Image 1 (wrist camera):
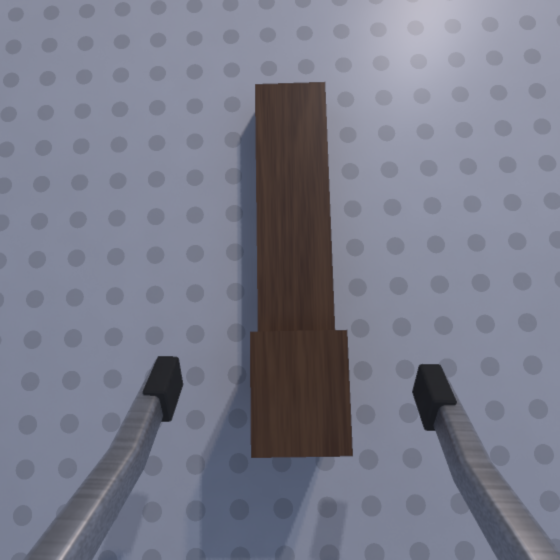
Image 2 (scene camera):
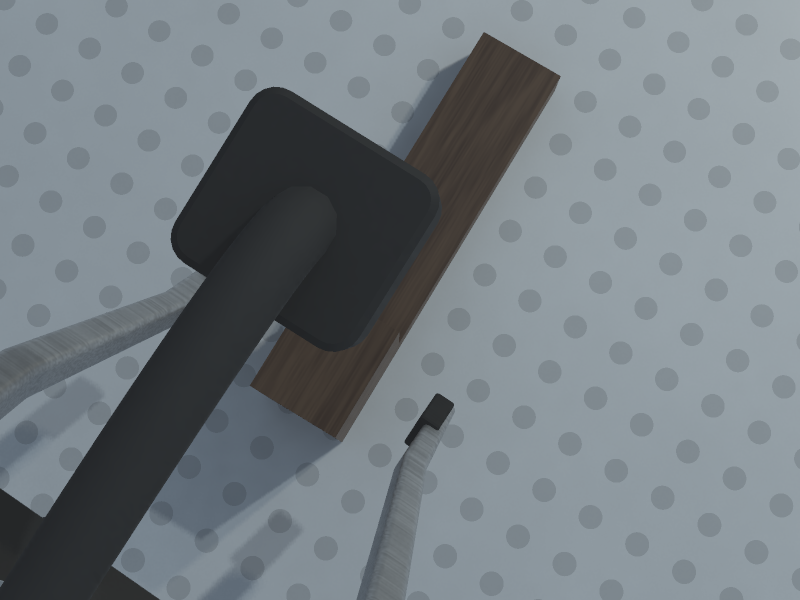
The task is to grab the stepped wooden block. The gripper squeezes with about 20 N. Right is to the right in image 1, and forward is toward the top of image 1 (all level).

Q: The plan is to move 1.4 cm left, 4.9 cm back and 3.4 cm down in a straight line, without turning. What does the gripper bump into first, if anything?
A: Nothing
